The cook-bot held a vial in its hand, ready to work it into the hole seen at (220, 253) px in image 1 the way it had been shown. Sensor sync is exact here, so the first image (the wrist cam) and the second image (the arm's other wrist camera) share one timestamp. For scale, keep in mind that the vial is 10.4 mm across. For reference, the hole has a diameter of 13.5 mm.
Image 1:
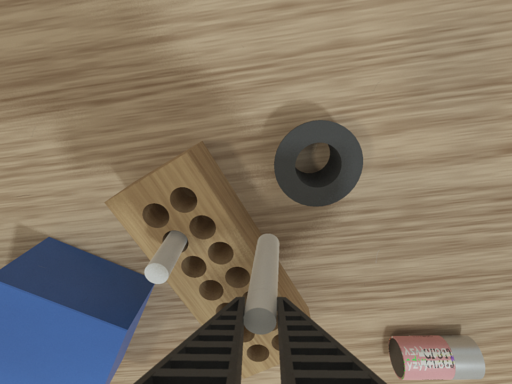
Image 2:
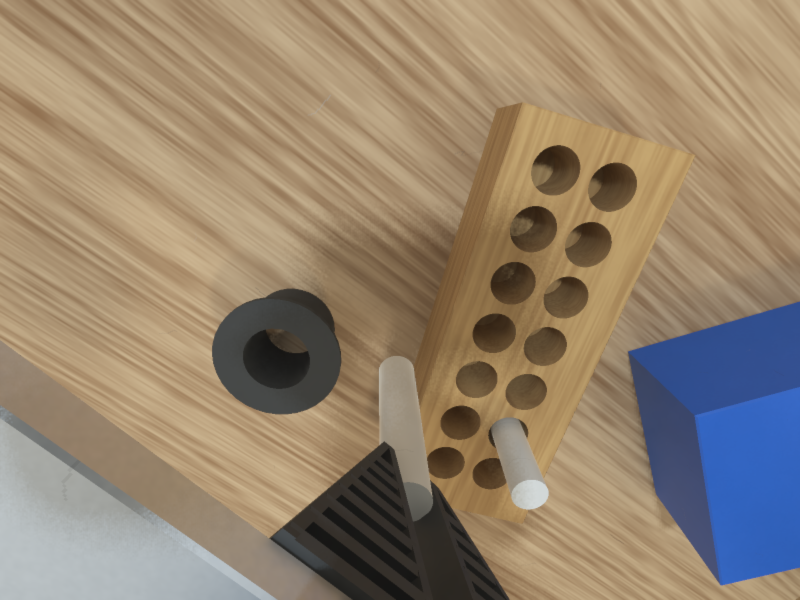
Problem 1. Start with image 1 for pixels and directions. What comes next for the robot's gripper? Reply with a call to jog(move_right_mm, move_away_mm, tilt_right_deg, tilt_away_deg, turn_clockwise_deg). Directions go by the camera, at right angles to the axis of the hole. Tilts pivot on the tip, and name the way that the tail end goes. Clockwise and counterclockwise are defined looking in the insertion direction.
jog(-22.6, 15.5, 4, -1, 0)
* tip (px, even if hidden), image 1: (268, 242)
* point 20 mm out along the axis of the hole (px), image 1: (214, 276)
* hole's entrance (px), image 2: (476, 379)
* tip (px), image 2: (396, 369)
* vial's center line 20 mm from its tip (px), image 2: (399, 410)
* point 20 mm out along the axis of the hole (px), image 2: (487, 415)
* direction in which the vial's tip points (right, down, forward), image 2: [-0.04, -0.37, 0.93]
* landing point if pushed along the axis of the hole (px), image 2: (396, 354)
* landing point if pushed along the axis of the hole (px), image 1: (268, 232)
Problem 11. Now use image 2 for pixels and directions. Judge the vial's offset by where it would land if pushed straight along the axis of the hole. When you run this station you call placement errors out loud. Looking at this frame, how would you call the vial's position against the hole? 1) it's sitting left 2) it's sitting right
1
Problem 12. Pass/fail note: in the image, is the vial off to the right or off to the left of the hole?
Off to the left
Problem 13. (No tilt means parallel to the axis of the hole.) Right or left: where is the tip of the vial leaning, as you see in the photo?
left
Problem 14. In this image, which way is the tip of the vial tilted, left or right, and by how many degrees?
Left, 2 degrees
